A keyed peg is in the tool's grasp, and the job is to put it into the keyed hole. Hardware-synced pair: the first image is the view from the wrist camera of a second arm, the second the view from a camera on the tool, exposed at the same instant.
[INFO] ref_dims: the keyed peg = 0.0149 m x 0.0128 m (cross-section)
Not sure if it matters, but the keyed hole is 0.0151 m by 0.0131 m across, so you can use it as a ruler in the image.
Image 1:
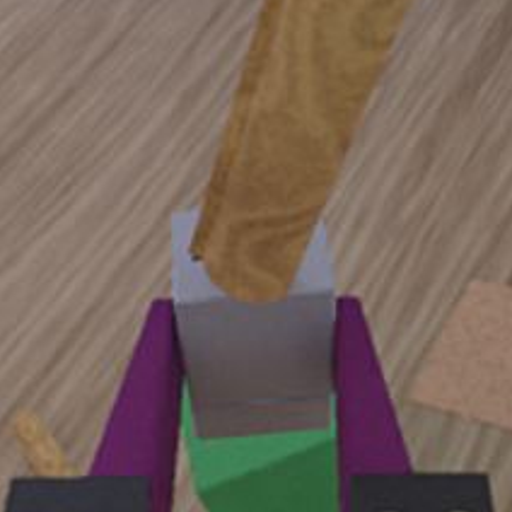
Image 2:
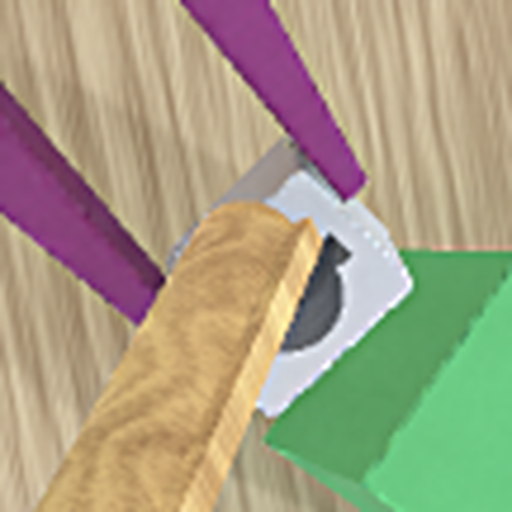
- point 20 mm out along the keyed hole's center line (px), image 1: (244, 139)
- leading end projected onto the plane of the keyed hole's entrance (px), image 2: (247, 249)
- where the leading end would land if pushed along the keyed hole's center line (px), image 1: (249, 283)
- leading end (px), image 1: (248, 268)
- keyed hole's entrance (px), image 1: (250, 248)
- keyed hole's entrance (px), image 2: (286, 296)
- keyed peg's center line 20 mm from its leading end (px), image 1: (289, 157)

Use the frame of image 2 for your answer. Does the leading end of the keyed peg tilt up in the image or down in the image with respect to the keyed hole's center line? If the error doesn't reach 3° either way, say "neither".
up

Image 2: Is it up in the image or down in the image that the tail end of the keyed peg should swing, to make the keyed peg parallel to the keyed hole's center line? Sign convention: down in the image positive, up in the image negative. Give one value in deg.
-12

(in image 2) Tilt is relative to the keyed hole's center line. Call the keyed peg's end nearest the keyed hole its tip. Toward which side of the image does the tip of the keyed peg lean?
Right

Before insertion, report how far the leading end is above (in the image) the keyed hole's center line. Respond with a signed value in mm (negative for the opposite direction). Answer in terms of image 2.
5.3

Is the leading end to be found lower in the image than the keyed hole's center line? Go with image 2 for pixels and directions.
no
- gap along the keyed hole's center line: 3.1 mm
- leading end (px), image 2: (248, 254)

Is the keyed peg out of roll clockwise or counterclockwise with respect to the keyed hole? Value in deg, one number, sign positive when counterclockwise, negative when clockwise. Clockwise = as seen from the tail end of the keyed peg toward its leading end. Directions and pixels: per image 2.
-20

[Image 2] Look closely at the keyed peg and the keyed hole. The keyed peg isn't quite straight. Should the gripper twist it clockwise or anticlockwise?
anticlockwise
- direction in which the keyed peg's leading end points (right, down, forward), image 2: [0.26, -0.46, 0.85]
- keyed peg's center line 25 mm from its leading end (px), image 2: (200, 351)
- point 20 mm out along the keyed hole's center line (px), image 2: (293, 336)

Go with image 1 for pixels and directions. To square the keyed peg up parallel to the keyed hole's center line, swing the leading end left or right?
right
